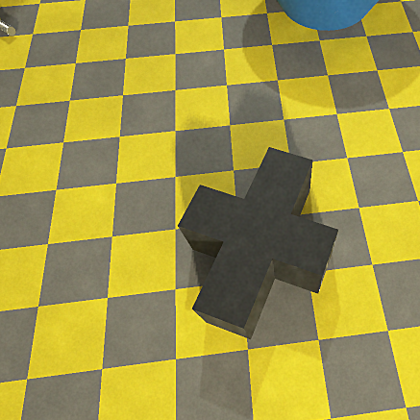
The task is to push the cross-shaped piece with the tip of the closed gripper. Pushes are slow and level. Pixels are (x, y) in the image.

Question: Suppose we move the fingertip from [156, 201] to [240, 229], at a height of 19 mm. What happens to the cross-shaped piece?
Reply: It slides along with almost no turn.
